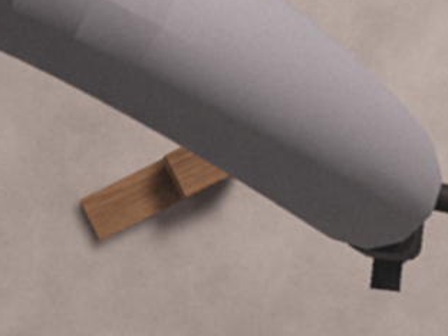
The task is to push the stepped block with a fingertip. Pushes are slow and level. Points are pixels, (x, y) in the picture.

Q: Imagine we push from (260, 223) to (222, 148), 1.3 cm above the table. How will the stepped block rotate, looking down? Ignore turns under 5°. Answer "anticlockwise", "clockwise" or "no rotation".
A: anticlockwise
